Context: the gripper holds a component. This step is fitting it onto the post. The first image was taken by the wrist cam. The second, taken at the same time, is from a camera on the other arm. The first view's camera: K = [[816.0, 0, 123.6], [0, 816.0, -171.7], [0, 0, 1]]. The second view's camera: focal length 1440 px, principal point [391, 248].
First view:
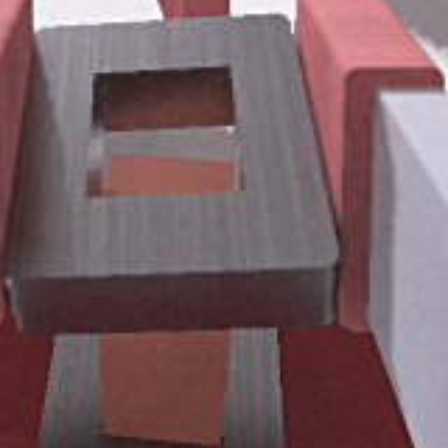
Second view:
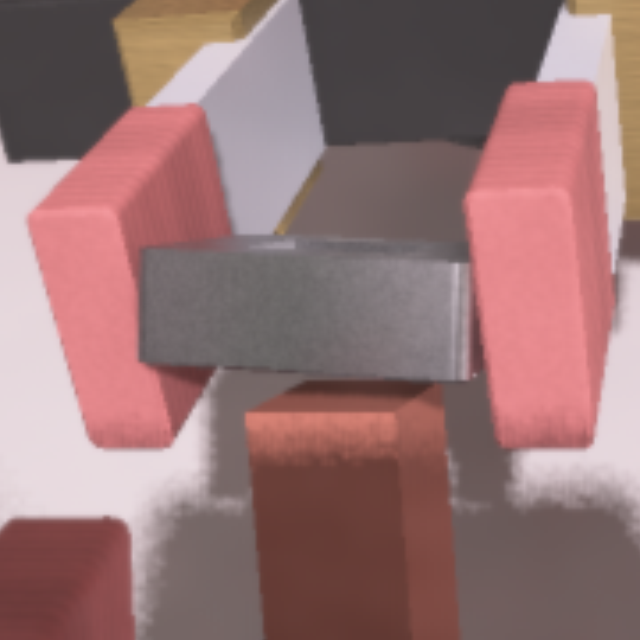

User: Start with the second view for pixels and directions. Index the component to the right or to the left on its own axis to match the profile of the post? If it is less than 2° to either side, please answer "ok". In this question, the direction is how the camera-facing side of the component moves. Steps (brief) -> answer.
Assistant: Across its leading end, its midline runs from [195, 343] to [498, 362]
Matched to the post, that would run from [199, 342] to [495, 363]
So it's rolled about 4° to the right
=> Left

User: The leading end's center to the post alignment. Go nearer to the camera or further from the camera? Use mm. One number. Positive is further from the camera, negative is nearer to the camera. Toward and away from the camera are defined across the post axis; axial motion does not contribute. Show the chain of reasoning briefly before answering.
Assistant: The second view: leading end at [342, 352], post at [346, 395]
The first view: leading end at [170, 187], post at [169, 212]
Let g be the gap along the axis, d the offset away from the second view's camera, and s the offset to the right in the second view
s ≈ 0.0 mm
In the second view it looks 4.0 mm out along the axis: 0.98 g + 0.19 d = 4.0
In the first view it looks 2.4 mm out along the axis: 0.59 g - 0.76 d - 0.27 s = 2.4
Solving: g = 4.1 mm, d = 0.0 mm
=> 0.0

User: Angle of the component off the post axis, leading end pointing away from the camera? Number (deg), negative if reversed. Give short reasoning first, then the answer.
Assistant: If it were straight, the component would be seen about 81° from end-on
It's seen about 82° from end-on
Its tail end leans 82 - 81 = 1° further from the camera, so its leading end points nearer to the camera
=> -1

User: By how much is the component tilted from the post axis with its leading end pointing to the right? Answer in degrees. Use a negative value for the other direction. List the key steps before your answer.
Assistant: Leading end at [342, 352]
10 mm back along its center line: [345, 244]
If it were straight, that would be at [334, 244]
The difference has a component of 11.3 px to the right
At about 10.9 px/mm, that's 11.3 / 10.9 = 1.0 mm
Its tail end leans asin(1.0 / 10) = 6° that way, so its leading end points to the left
=> -6

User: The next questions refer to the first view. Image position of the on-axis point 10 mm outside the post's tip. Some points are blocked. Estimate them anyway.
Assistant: [170, 148]

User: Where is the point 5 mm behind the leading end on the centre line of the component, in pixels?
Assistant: [166, 157]

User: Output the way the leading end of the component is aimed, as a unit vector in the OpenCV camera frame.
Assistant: [0.10, 0.84, 0.53]

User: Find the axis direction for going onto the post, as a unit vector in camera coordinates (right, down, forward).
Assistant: [0.01, 0.87, 0.48]

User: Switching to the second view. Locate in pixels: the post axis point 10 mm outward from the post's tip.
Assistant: [338, 288]

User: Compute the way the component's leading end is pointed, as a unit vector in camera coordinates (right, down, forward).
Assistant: [-0.03, 1.00, 0.06]

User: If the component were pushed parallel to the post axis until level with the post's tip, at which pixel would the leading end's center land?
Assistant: [346, 395]

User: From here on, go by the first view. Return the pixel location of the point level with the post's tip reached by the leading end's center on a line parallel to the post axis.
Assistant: [169, 212]
